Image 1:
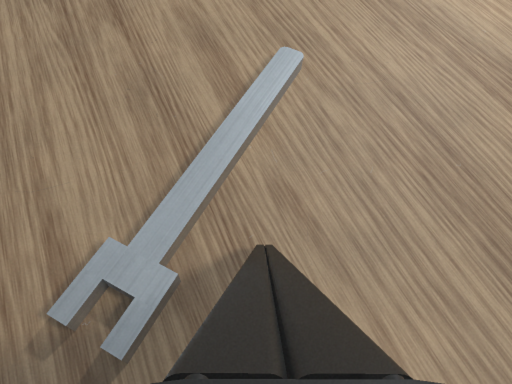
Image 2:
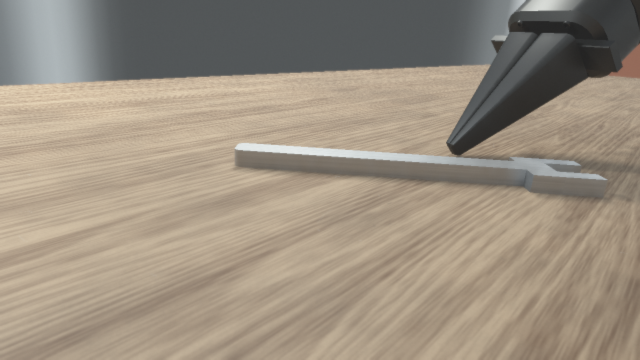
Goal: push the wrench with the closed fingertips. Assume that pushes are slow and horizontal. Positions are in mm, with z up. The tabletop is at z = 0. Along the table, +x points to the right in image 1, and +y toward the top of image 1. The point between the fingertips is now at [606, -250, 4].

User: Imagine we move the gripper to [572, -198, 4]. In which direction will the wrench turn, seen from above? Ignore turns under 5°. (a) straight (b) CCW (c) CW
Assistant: a

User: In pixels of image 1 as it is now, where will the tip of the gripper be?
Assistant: [194, 153]
